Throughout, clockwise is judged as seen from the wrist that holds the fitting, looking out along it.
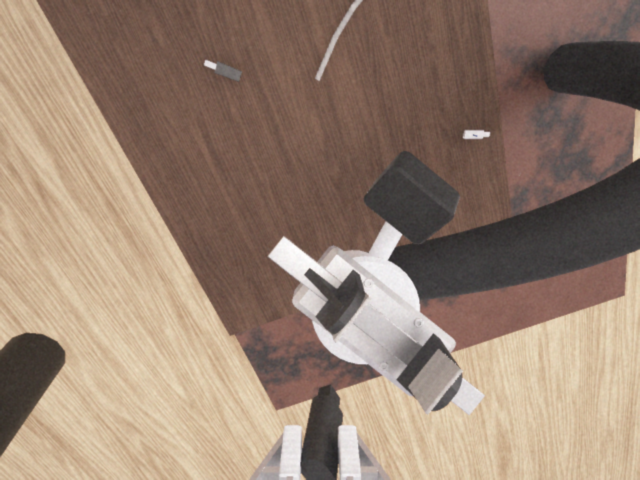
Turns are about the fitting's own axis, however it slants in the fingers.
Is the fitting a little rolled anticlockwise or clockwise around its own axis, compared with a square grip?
Anticlockwise

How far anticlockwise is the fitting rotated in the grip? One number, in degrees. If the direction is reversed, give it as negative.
29
